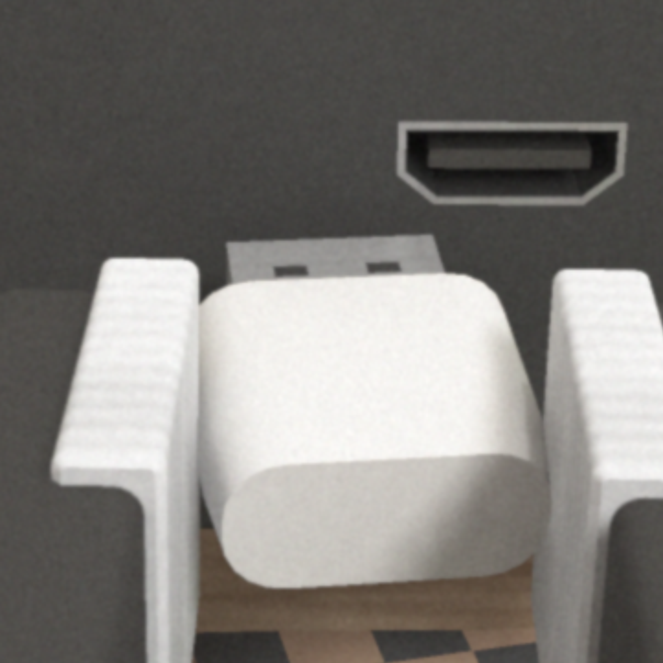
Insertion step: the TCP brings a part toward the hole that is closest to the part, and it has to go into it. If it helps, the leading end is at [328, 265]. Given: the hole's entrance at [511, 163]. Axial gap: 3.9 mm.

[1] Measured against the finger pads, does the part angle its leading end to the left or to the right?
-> Left
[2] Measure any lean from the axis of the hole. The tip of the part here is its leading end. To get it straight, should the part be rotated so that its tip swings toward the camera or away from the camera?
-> Away from the camera
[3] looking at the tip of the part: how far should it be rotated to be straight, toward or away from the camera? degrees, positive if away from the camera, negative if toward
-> +5°
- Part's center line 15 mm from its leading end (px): [357, 388]
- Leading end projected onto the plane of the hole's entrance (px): [327, 240]
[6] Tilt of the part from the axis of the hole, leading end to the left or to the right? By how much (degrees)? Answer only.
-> 5° left
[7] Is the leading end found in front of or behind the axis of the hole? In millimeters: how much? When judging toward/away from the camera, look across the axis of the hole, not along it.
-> 3.8 mm behind
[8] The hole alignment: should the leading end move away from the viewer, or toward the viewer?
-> Toward
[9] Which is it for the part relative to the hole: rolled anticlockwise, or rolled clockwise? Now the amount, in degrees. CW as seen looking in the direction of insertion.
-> 0°
